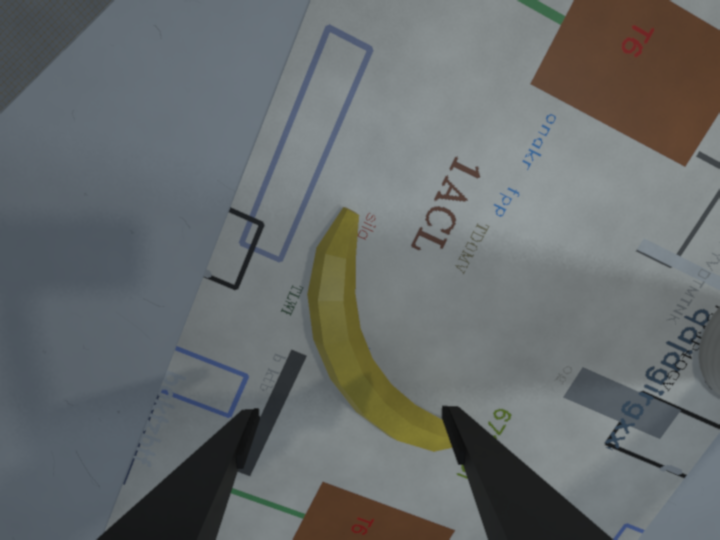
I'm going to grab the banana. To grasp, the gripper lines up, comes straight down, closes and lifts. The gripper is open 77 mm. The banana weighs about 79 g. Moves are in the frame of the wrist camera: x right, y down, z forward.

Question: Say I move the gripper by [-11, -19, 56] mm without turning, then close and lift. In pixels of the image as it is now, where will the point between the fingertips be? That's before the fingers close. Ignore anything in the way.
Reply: [333, 345]

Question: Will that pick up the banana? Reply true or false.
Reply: false
